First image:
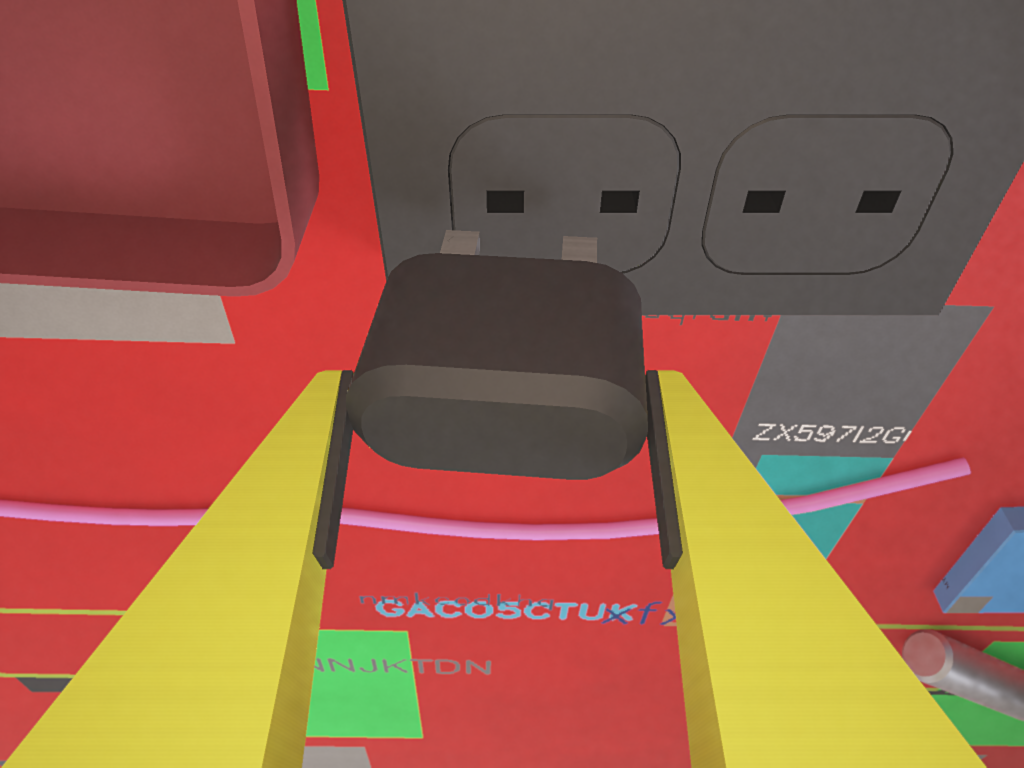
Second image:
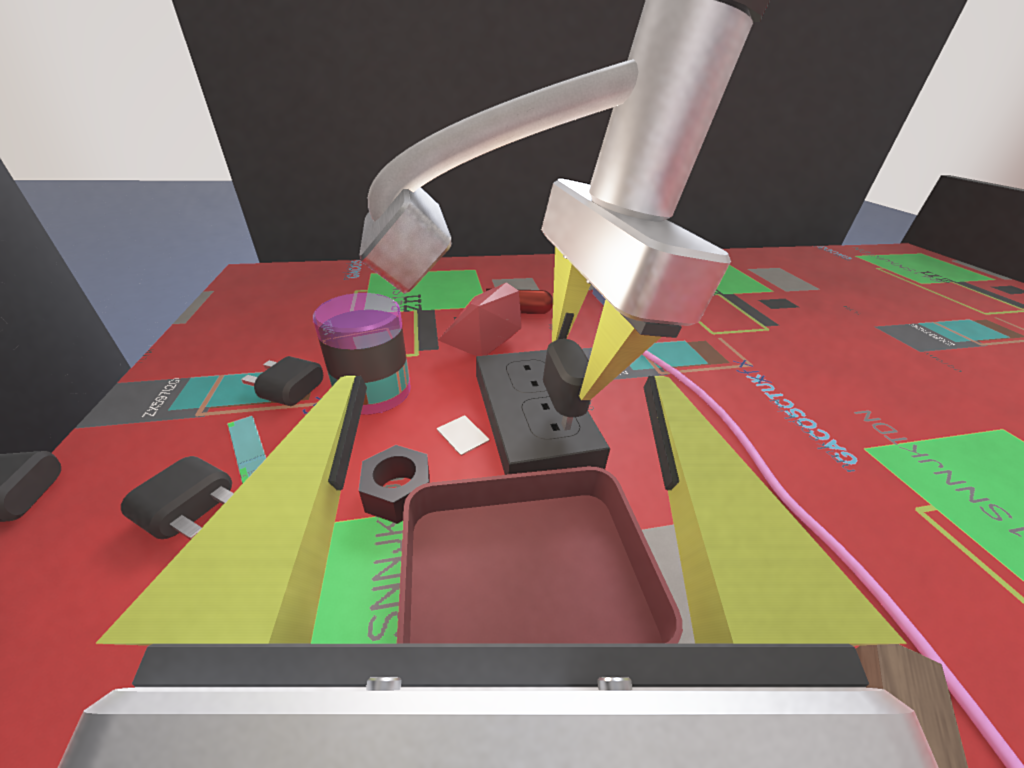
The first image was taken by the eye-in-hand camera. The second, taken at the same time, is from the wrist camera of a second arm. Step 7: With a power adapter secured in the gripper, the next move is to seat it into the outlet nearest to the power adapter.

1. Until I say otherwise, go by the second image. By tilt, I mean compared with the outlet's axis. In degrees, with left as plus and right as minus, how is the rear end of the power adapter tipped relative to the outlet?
-2°
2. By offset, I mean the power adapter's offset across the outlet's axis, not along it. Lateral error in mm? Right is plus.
6.8 mm
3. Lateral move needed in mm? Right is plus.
-6.8 mm
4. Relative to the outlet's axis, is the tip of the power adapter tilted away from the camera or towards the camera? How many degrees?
Away, 5°
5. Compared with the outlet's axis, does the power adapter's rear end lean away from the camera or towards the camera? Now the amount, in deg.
Towards, 5°
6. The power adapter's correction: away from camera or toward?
Away from the camera.
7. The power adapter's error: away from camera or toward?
Toward the camera.
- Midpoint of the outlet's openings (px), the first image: (562,201)
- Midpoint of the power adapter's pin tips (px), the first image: (521,241)
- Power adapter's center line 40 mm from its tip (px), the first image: (499,393)
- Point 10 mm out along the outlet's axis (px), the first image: (565,231)
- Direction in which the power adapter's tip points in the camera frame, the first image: [0.09, -0.71, 0.70]
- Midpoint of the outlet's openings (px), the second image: (550,416)
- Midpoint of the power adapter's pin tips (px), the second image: (560,415)
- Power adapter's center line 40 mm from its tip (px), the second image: (569,369)
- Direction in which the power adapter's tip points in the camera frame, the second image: [-0.06, 0.74, 0.66]
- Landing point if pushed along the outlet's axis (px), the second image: (559,423)
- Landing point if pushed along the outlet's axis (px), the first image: (521,219)
